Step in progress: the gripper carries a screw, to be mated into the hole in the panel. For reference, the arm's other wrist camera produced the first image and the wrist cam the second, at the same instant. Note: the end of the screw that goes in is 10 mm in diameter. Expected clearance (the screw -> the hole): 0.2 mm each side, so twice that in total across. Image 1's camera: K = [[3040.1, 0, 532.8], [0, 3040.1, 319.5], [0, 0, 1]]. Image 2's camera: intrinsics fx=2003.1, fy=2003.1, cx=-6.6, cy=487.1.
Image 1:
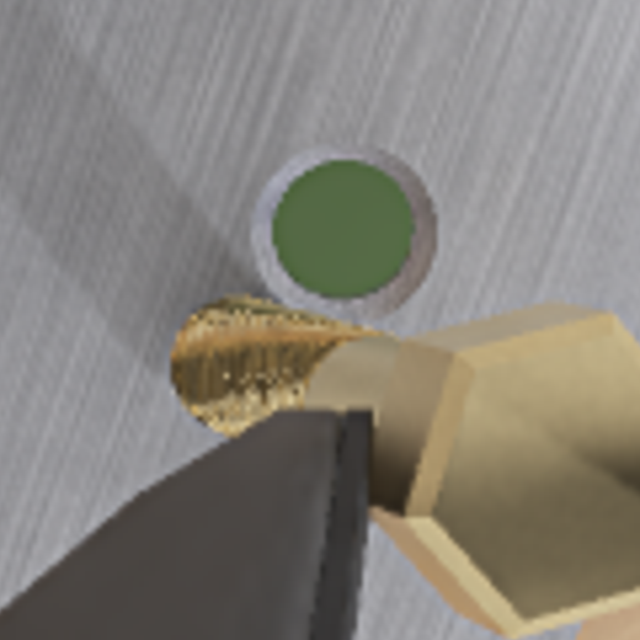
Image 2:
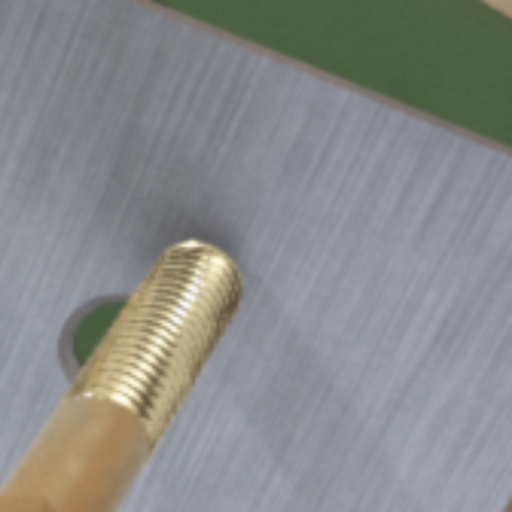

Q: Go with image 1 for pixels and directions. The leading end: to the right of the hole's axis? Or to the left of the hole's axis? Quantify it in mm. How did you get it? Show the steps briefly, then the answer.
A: Leading end at (233, 364), hole at (345, 234)
Gap along the axis ≈ 1.3 mm
Pushed straight in, it lands at (233, 360)
Its miss has a component of 114.1 px to the left
Scale that way ≈ 13.96 px/mm
Offset = 114.1 / 13.96 = 8.2 mm
=> Left, 8.2 mm

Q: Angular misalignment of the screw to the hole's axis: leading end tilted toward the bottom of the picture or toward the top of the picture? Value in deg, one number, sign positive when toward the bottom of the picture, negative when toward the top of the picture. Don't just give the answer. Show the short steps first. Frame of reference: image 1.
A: Leading end at (233, 364)
50 mm back along its center line: (479, 447)
If it were straight, that would be at (268, 557)
The difference has a component of 93.8 px toward the top of the picture
At about 17.31 px/mm, that's 93.8 / 17.31 = 5.4 mm
Its tail end leans asin(5.4 / 50) = 6° that way, so its leading end points toward the bottom of the picture
=> 6

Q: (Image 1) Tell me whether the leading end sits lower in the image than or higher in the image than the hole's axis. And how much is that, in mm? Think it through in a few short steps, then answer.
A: Leading end at (233, 364), hole at (345, 234)
Gap along the axis ≈ 1.3 mm
Pushed straight in, it lands at (233, 360)
Its miss has a component of 122.9 px toward the bottom of the picture
Scale that way ≈ 13.67 px/mm
Offset = 122.9 / 13.67 = 9.0 mm
=> Lower, 9.0 mm

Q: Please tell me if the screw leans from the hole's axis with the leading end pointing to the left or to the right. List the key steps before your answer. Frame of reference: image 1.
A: Leading end at (233, 364)
50 mm back along its center line: (479, 447)
If it were straight, that would be at (268, 557)
The difference has a component of 214.4 px to the right
At about 17.87 px/mm, that's 214.4 / 17.87 = 12.0 mm
Its tail end leans asin(12.0 / 50) = 14° that way, so its leading end points to the left
=> Left
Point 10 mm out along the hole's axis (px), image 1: (356, 259)
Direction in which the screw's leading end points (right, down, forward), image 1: [-0.37, -0.08, 0.93]
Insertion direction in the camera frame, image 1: [-0.13, -0.20, 0.97]
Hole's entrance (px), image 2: (119, 351)
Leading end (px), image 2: (199, 282)
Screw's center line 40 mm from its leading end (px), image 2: (69, 486)
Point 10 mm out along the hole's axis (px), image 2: (111, 391)
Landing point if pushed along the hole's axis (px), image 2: (200, 277)

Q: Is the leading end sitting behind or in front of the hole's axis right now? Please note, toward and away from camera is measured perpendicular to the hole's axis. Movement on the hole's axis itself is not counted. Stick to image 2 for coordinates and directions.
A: In front

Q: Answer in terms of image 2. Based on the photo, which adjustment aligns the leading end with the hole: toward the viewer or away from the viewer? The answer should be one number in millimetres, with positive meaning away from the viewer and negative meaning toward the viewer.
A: 9.8
